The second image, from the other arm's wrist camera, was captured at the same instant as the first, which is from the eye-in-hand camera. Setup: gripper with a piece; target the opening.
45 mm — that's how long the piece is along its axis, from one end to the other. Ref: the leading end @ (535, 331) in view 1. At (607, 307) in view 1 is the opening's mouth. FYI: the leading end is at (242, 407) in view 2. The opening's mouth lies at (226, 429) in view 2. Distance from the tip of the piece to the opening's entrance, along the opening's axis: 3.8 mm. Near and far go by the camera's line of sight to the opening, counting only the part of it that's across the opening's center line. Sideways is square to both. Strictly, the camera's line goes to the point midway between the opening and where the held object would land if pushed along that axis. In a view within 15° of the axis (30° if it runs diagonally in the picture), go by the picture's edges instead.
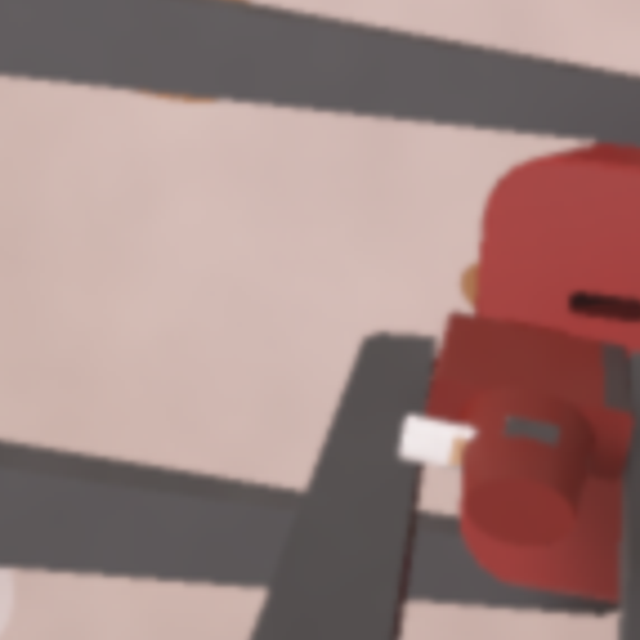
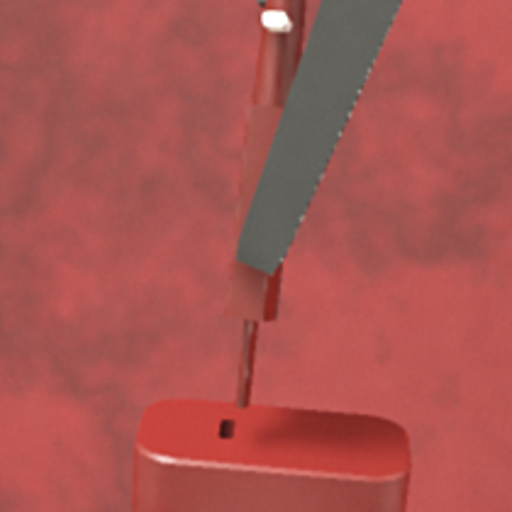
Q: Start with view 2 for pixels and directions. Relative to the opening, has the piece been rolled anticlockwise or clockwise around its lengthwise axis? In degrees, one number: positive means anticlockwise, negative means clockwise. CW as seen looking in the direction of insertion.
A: -7
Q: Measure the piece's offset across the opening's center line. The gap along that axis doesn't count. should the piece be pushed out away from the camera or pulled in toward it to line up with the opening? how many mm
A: pushed out away from the camera, 3.2 mm
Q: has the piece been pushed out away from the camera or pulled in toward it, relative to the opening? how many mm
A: pulled in toward the camera, 3.2 mm
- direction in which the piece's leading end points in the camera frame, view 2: [-0.11, 0.98, 0.18]
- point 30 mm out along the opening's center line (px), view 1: (431, 378)
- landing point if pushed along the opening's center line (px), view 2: (239, 443)
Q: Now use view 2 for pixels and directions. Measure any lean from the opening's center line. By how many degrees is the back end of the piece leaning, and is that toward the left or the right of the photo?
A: 2°, toward the right.
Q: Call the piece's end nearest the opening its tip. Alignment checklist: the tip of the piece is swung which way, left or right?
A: left
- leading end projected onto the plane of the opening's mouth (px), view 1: (555, 323)
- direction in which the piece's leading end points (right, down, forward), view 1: [0.02, -0.21, 0.98]
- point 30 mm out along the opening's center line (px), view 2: (250, 120)
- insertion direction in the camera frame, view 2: [-0.07, 0.88, 0.48]
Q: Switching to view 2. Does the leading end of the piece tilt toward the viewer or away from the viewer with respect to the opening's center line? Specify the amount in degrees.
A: 18 degrees toward
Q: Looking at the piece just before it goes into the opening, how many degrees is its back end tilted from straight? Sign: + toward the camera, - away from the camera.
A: -18°
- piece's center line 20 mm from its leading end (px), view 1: (529, 400)
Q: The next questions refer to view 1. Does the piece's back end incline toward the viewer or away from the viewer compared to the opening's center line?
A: toward
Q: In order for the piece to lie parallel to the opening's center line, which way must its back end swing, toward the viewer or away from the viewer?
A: away
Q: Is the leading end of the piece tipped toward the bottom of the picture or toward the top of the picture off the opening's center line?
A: up
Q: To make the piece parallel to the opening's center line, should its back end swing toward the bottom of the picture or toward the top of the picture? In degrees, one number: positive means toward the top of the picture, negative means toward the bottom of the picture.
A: 9
